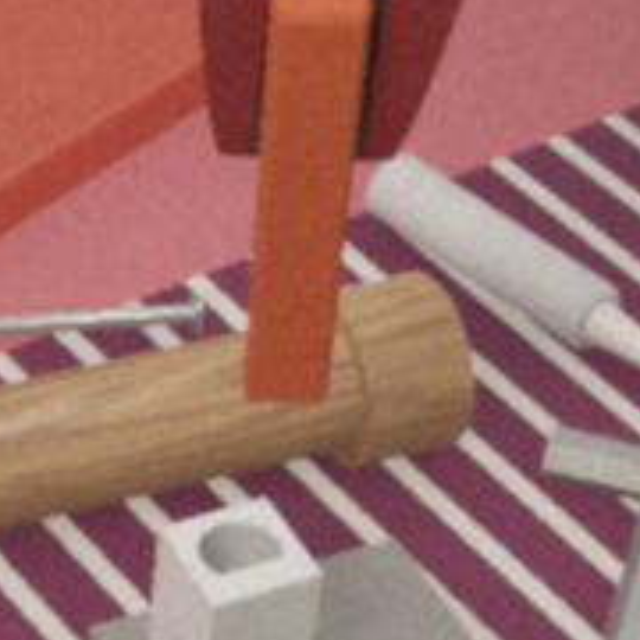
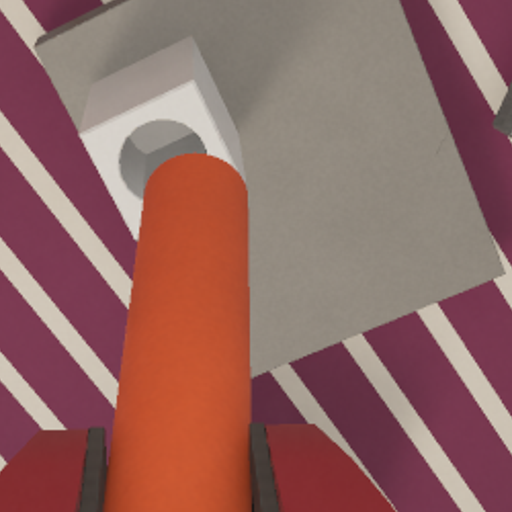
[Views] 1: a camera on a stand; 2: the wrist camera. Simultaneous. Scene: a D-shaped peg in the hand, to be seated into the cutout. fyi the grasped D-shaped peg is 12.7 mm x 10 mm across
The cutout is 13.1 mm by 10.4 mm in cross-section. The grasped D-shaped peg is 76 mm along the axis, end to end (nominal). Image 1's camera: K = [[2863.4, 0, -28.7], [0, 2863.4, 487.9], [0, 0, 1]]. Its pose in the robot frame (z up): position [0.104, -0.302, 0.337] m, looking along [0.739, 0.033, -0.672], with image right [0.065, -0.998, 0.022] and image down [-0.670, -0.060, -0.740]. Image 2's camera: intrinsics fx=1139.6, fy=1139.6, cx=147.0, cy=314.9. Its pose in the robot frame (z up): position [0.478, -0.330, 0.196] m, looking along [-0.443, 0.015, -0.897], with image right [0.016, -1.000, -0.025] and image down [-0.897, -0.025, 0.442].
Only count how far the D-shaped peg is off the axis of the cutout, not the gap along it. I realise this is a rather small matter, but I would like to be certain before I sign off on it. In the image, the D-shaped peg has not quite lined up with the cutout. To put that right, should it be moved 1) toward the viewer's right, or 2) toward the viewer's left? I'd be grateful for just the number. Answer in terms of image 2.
2

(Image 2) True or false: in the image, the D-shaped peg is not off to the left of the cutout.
True

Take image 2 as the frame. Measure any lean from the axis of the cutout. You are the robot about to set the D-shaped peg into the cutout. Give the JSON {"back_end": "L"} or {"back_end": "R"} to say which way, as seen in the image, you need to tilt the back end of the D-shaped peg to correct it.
{"back_end": "R"}

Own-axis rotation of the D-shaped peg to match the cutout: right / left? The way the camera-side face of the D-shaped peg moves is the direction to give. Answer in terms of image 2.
Left

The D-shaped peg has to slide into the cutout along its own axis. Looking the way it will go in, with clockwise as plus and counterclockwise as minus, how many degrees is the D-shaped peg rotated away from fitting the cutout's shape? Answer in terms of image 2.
+24°

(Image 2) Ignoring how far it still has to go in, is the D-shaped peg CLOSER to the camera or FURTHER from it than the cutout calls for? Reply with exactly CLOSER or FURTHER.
CLOSER

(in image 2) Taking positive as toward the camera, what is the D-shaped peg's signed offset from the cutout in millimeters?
+5.3 mm

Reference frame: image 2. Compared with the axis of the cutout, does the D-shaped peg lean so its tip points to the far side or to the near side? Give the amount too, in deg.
10 deg to the near side
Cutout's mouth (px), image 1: [240, 549]
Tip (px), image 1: [285, 387]
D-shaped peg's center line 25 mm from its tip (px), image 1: [295, 273]
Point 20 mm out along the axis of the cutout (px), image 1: [252, 451]
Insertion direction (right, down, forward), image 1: [-0.02, 0.74, 0.67]
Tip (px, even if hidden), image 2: [196, 196]
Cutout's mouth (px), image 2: [163, 163]
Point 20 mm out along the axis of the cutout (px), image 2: [161, 212]
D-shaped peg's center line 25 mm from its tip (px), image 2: [188, 317]
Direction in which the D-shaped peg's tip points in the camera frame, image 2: [0.06, -0.59, 0.81]
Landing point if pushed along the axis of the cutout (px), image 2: [193, 128]
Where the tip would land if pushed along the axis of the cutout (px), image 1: [267, 527]

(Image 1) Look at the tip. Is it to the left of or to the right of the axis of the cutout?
Right

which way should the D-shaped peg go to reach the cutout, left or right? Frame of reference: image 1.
left
